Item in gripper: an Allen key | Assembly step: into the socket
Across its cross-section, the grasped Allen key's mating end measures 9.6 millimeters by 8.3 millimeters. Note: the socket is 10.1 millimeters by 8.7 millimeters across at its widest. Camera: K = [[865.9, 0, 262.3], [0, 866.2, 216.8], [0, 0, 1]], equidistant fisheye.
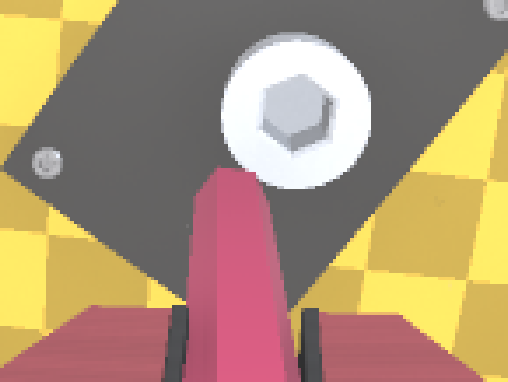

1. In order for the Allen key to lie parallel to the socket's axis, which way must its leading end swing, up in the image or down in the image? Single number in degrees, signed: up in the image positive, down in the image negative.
-2
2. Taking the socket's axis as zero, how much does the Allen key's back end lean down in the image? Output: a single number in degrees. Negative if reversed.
2
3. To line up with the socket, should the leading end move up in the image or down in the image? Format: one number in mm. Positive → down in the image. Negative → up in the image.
-10.5
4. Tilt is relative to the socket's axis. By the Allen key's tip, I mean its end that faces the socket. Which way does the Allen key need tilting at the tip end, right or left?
Right
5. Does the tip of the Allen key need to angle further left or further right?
Further right
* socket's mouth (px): (297, 116)
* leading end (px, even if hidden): (232, 198)
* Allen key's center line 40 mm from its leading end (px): (239, 337)
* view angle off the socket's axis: 11°
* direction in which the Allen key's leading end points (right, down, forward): [-0.05, -0.32, 0.95]
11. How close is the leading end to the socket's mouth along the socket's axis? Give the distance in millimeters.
Hard to tell when looking along the axis: probably 0 to 11 mm. A side view would help.
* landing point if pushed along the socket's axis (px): (232, 194)
